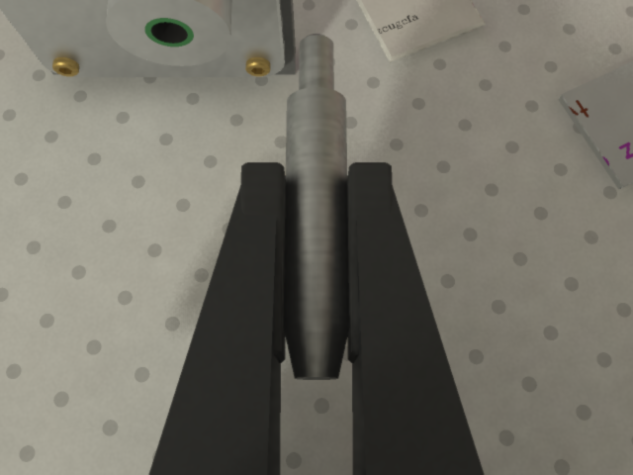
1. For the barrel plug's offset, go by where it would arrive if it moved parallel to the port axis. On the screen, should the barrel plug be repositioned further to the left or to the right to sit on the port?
It should be repositioned further to the left.
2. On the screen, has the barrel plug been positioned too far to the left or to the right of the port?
It has been positioned too far to the right.
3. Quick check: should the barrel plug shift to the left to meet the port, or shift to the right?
It should shift to the left.
